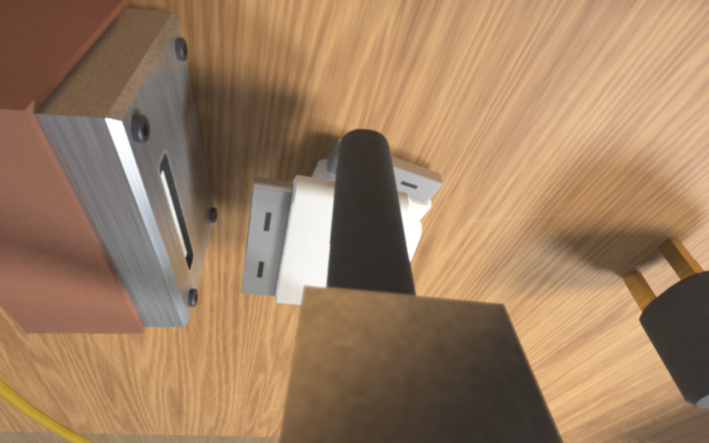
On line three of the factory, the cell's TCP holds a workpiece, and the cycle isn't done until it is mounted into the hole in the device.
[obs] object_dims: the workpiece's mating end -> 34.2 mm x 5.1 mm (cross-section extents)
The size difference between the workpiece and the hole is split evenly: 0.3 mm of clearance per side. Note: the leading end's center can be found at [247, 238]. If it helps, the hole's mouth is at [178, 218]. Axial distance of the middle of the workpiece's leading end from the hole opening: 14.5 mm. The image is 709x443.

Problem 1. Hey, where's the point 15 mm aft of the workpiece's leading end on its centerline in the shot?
[306, 245]

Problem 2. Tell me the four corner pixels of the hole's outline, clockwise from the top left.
[165, 150], [194, 255], [189, 272], [158, 168]

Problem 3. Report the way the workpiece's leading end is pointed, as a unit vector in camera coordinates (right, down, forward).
[-0.97, -0.13, -0.22]

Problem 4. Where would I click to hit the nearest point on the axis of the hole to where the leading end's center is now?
[243, 220]

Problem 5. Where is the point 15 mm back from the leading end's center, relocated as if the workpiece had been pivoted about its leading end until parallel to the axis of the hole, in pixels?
[306, 240]

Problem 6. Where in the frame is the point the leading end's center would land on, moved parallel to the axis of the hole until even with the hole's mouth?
[187, 236]

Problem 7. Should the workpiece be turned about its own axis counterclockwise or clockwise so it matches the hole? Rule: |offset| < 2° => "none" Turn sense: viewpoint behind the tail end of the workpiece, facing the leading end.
Counterclockwise

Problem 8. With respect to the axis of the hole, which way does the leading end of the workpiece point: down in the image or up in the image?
Up

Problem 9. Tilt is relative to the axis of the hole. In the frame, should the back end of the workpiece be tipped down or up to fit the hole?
up

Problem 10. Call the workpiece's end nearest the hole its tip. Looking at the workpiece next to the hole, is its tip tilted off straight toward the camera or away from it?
Its tip is tilted off toward the camera.

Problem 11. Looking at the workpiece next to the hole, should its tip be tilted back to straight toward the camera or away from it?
Its tip should be tilted back away from the camera.

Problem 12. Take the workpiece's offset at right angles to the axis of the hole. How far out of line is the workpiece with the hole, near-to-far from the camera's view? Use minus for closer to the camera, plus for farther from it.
+8.2 mm

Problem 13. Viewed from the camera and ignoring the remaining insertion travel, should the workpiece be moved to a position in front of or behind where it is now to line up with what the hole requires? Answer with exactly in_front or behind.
in_front
